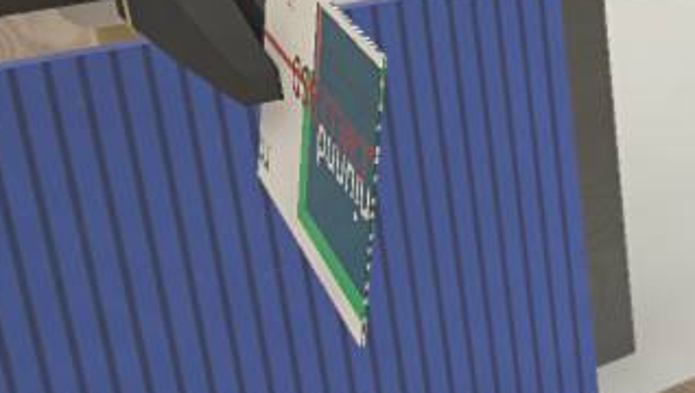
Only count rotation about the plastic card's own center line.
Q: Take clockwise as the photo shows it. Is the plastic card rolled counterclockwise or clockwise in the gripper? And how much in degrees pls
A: 12.2° clockwise
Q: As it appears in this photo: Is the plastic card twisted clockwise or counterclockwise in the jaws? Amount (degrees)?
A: 12.2° clockwise
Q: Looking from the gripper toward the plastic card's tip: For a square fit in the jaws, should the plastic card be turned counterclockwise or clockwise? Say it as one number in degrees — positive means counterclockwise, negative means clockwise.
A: -12.2
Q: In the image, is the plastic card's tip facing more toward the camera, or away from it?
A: Toward
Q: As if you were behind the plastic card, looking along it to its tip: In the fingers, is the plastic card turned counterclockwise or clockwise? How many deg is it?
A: 12.2° counterclockwise
